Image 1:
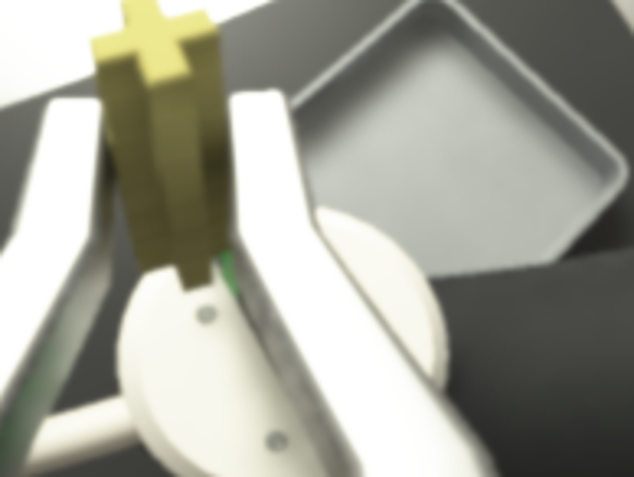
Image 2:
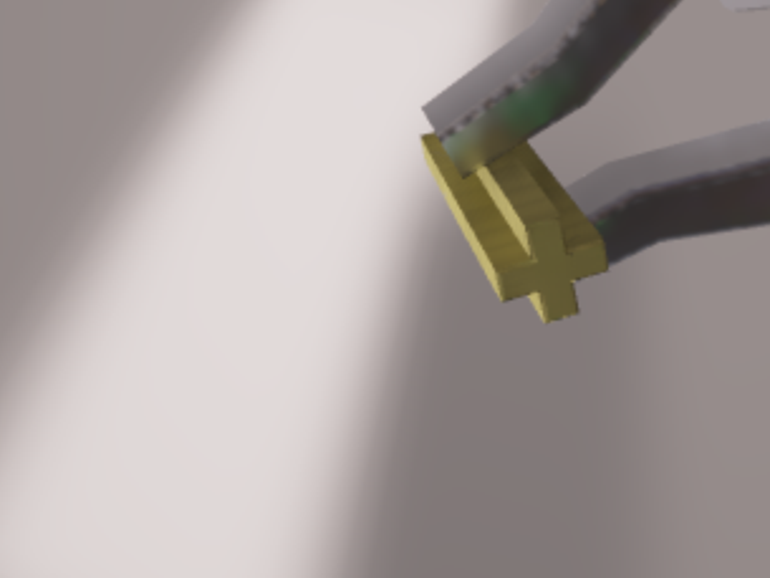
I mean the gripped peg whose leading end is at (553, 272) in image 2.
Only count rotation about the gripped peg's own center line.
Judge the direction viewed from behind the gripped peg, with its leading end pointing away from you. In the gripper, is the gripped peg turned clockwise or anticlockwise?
Anticlockwise
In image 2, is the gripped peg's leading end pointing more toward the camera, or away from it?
Toward
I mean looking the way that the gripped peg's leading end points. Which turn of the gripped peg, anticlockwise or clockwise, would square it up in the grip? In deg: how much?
Clockwise, 16.9°
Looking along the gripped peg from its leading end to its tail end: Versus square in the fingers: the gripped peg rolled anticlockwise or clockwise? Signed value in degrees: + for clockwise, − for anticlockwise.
16.9
